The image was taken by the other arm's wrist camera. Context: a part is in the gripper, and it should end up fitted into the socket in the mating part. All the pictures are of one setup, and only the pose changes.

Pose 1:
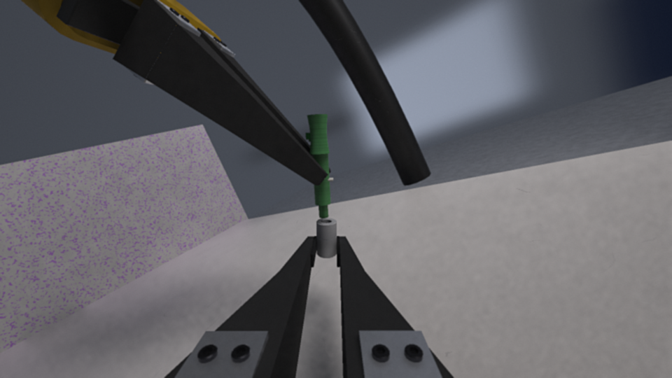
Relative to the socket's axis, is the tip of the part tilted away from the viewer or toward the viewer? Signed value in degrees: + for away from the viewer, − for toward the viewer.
-2
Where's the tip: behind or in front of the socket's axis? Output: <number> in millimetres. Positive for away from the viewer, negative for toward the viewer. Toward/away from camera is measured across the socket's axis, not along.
-1.8
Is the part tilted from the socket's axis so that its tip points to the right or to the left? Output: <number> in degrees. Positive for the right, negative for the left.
3
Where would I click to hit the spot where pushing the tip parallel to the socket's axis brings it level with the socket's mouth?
(323,222)

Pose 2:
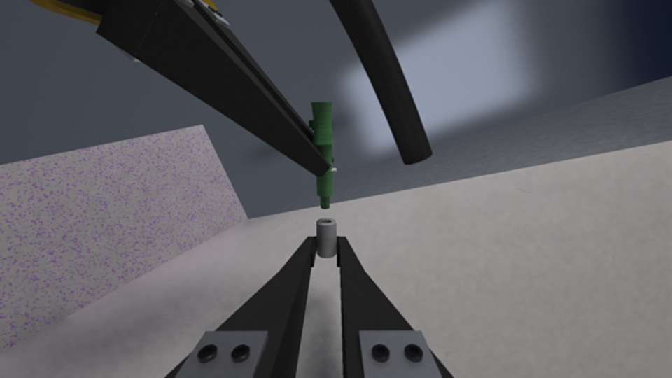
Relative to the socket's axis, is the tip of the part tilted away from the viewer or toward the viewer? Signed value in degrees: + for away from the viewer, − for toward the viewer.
5
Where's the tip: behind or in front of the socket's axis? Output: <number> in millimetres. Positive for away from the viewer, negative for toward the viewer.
-3.3
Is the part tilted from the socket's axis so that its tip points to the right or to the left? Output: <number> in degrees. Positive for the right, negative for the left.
1
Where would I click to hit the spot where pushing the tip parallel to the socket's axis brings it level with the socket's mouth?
(325,222)

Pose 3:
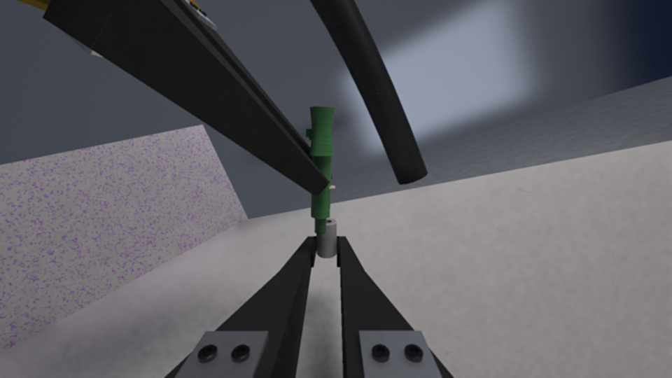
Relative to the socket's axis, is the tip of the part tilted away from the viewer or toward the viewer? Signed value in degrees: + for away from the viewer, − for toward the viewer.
-3
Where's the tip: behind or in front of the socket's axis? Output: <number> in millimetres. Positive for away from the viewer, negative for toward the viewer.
-31.5
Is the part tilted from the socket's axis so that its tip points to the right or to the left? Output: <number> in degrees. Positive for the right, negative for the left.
-2
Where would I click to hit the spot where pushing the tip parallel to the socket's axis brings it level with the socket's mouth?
(320,241)

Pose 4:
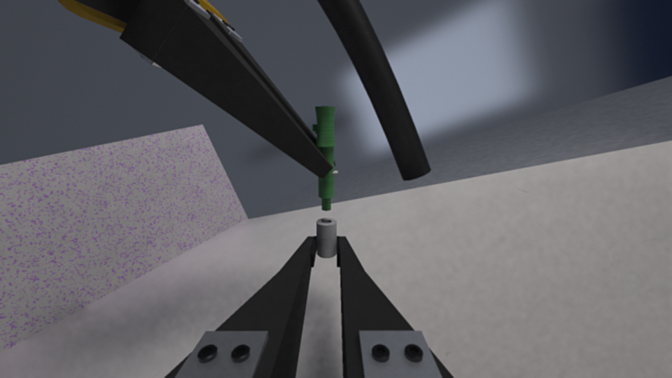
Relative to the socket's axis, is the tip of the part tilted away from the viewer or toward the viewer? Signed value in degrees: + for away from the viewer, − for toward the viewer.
0
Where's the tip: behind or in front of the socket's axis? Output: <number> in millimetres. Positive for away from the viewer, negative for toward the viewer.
0.0
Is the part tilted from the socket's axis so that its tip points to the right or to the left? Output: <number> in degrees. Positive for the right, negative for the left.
0
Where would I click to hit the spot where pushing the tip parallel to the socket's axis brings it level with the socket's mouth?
(326,221)

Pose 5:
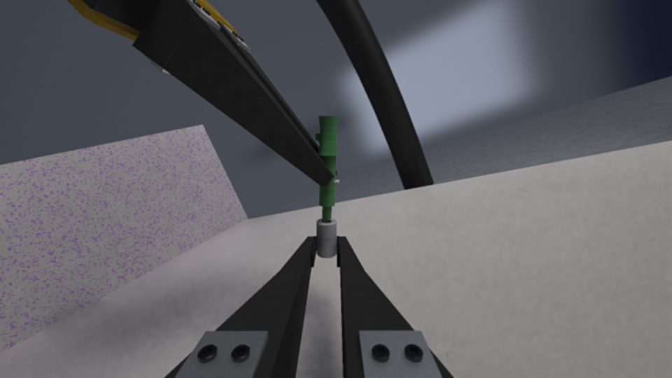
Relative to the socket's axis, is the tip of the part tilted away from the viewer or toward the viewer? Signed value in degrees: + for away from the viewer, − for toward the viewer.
-2
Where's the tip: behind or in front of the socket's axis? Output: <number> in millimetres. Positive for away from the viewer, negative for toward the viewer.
-1.4
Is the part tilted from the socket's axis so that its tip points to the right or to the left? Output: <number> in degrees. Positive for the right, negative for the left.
-2
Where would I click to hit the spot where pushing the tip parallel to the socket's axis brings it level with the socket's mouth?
(326,221)

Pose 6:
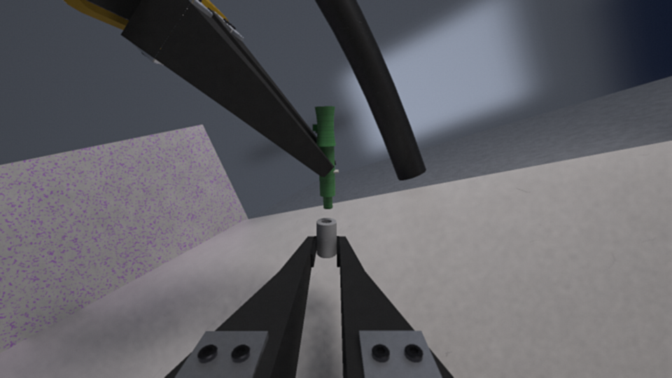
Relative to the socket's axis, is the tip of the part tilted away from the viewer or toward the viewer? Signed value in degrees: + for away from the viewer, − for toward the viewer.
2
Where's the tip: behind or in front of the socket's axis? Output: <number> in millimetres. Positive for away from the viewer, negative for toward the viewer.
2.4
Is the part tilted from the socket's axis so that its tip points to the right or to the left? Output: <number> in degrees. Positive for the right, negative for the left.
1
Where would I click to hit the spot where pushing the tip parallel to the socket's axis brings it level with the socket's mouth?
(328,219)

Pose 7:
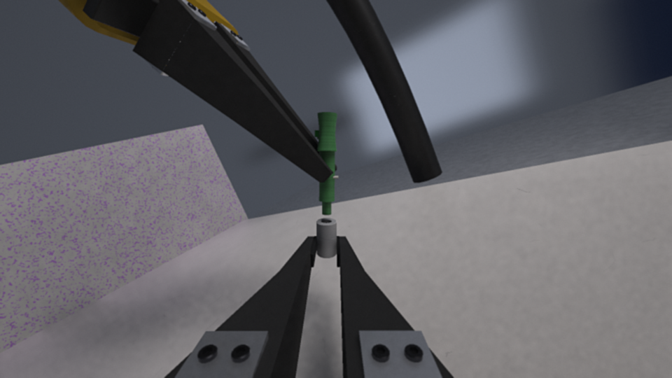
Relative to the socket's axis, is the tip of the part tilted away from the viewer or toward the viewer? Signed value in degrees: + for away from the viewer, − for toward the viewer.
-7
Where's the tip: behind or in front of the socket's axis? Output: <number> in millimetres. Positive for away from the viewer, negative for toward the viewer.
0.0
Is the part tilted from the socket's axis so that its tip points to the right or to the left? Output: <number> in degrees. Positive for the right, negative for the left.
-1
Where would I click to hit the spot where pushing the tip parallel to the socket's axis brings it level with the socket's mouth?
(326,221)
